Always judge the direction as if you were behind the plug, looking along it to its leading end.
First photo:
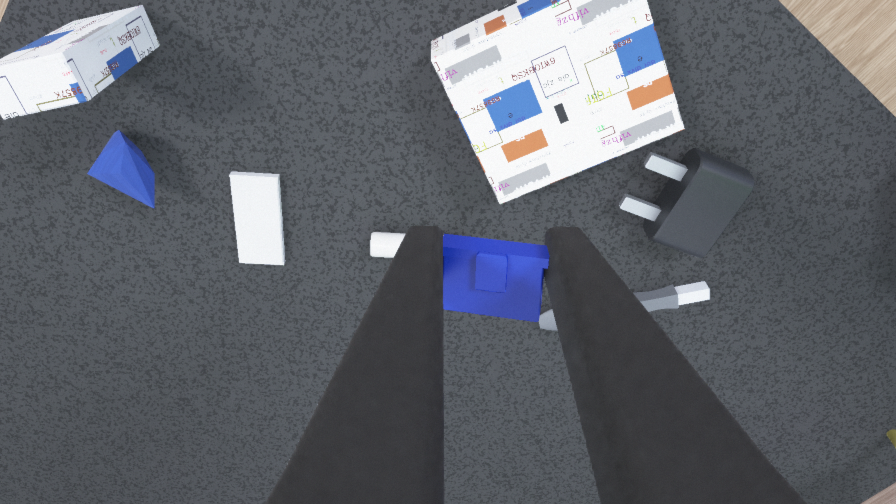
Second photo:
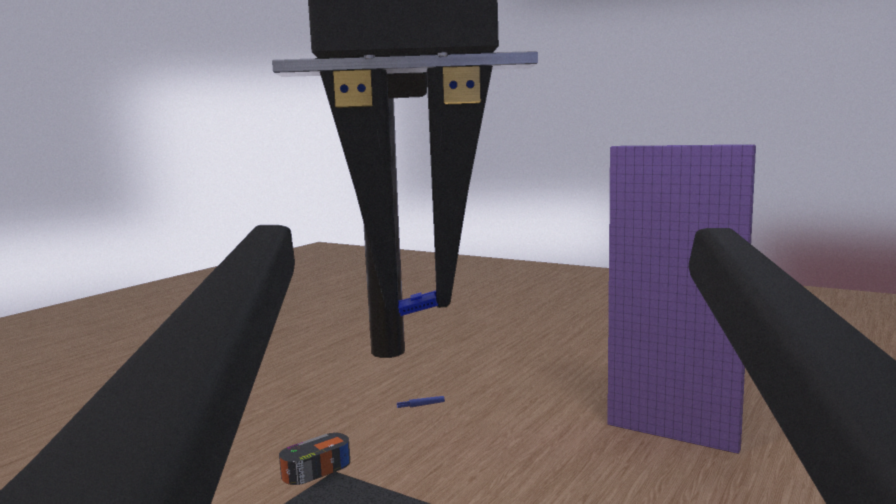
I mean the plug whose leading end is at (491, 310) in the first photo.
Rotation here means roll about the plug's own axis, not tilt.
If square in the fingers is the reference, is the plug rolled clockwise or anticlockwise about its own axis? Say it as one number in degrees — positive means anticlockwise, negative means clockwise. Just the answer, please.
-13
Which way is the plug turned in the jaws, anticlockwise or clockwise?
clockwise
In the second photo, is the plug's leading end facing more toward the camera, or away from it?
toward
